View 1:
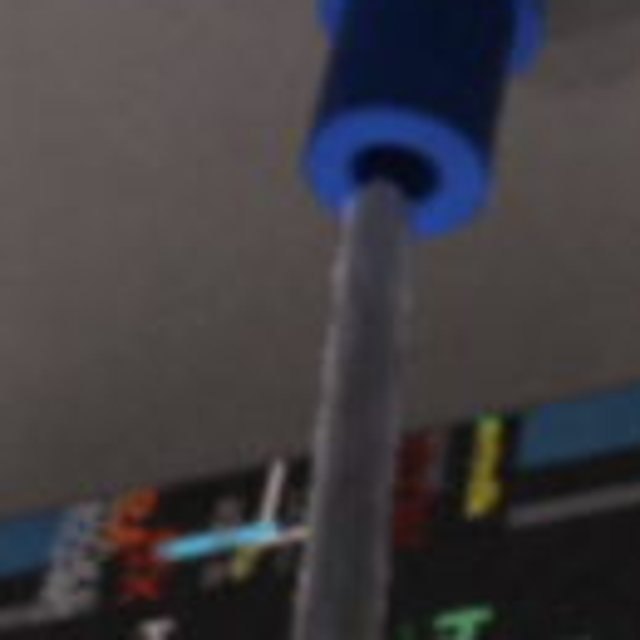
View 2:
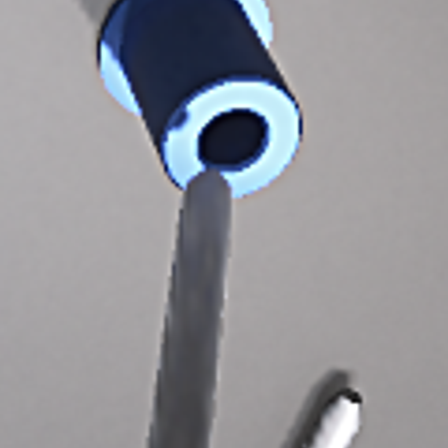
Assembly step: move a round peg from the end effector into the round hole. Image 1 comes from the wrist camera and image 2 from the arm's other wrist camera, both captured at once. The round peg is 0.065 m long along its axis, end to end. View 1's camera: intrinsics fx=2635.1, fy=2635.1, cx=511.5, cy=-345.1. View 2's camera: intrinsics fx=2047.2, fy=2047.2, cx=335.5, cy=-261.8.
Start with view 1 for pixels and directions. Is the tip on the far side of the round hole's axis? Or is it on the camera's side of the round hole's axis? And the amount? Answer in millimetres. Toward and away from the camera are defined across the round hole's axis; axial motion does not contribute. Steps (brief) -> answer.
View 1: tip at [380, 196], round hole at [394, 177]
View 2: tip at [210, 179], round hole at [233, 140]
Let g be the gap along the axis, d the offset away from view 1's camera, and s the offset to the right in view 1
s ≈ -0.7 mm
In view 1 it looks 1.5 mm out along the axis: 0.75 g + 0.66 d = 1.5
In view 2 it looks -3.5 mm across the axis (right is positive): 0.84 d + 0.54 s = -3.5
Solving: g = 5.3 mm, d = -3.7 mm
=> Camera's side, 3.7 mm
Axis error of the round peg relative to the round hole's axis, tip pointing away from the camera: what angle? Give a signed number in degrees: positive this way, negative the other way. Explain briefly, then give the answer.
If it were straight, the round peg would be seen about 49° from end-on
It's seen about 29° from end-on
Its back end leans 49 - 29 = 20° towards the camera, so its tip points away from the camera
=> +20
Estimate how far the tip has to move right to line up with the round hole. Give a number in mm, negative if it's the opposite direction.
+0.7
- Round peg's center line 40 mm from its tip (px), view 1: [346, 544]
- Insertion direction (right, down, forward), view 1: [0.12, -0.59, 0.80]
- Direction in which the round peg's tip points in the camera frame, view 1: [0.00, -0.30, 0.95]
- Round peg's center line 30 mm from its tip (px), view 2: [187, 373]
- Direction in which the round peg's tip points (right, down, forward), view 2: [0.00, -0.30, 0.95]
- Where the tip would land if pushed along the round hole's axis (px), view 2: [195, 147]
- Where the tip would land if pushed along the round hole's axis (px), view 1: [391, 142]
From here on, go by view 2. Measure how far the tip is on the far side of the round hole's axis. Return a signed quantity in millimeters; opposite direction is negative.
-1.3
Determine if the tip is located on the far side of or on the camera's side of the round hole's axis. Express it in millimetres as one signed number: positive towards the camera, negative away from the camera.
+1.3
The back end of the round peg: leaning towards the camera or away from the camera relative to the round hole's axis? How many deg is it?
Towards, 14°
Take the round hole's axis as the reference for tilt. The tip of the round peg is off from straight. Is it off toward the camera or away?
away
